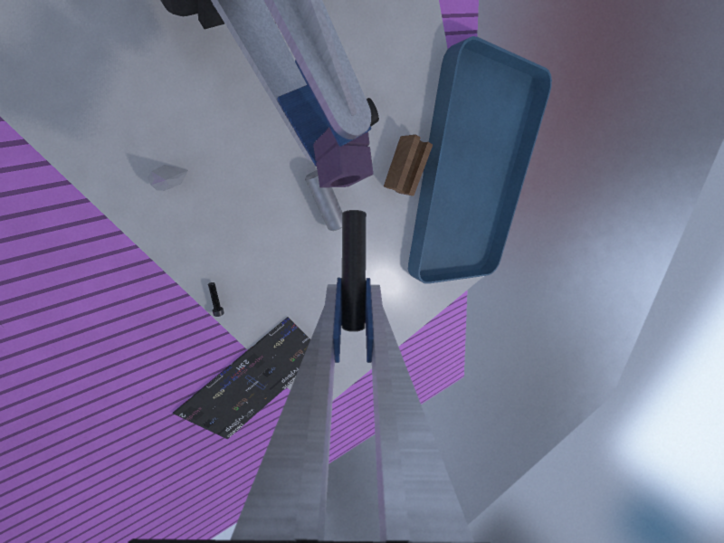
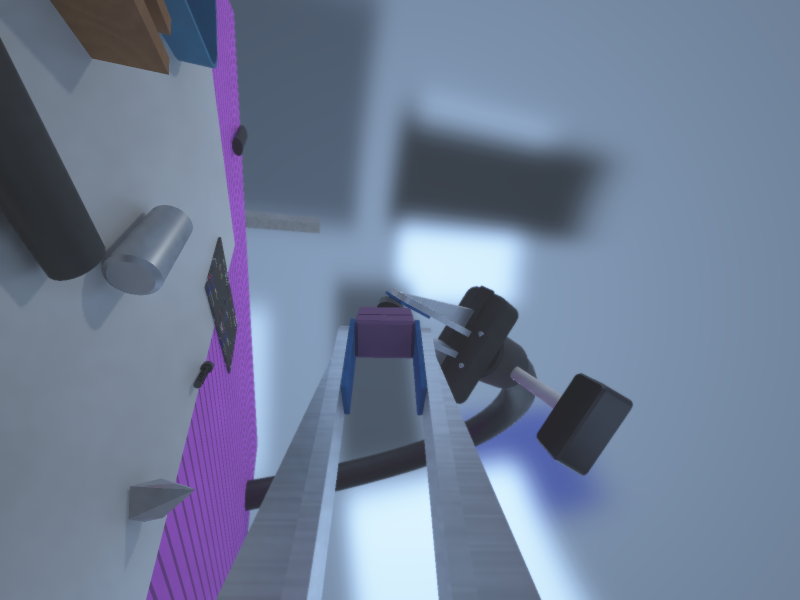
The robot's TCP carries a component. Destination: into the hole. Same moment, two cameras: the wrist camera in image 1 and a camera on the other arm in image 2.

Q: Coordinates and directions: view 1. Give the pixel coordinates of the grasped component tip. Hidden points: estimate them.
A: [354, 214]

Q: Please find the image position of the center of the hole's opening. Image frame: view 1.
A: [345, 181]

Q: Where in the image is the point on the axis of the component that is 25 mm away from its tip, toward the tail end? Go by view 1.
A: [353, 262]

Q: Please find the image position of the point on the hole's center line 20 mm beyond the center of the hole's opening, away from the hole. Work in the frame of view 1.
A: [350, 219]

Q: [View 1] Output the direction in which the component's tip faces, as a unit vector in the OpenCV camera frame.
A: [0.01, -1.00, -0.04]

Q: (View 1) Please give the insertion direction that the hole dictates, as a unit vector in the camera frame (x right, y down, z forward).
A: [-0.13, -0.98, -0.13]

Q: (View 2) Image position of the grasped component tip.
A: [393, 314]

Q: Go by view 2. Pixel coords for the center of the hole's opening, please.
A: [385, 324]

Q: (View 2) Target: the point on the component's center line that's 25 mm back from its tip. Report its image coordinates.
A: [392, 310]

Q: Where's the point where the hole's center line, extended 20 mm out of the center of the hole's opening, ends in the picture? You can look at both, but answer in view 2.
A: [385, 313]

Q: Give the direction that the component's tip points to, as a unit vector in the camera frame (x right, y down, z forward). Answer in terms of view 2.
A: [0.00, 0.08, -1.00]

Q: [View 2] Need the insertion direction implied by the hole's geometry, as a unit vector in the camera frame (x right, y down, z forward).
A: [0.01, 0.25, -0.97]

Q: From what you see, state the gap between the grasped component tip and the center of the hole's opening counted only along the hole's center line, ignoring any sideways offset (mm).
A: 18

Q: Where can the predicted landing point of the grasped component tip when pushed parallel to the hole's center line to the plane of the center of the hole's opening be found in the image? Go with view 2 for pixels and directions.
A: [393, 324]

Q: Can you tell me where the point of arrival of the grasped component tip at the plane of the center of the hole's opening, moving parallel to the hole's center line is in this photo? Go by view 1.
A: [349, 178]

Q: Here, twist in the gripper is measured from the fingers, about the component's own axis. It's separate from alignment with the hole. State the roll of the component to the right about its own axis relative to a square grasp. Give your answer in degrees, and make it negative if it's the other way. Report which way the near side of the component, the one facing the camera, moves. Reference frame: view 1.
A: 0

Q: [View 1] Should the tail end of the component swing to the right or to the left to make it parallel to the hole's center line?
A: right

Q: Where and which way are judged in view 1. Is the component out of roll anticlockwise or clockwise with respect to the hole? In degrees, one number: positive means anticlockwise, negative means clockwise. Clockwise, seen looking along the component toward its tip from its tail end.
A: 30

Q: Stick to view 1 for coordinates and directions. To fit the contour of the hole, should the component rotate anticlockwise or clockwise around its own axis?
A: clockwise

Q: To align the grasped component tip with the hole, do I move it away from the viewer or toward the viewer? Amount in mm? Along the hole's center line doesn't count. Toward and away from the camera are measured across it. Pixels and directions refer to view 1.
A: 4 mm away

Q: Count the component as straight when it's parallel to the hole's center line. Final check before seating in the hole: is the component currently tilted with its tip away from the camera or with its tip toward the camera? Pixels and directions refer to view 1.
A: It is tilted with its tip 5° away from the camera.

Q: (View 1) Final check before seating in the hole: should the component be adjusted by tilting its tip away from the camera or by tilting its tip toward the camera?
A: It should be adjusted by tilting its tip 5° toward the camera.

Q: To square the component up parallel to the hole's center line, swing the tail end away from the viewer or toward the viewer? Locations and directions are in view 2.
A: toward

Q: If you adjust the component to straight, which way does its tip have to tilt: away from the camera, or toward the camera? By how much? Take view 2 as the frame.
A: Away from the camera, 10 degrees
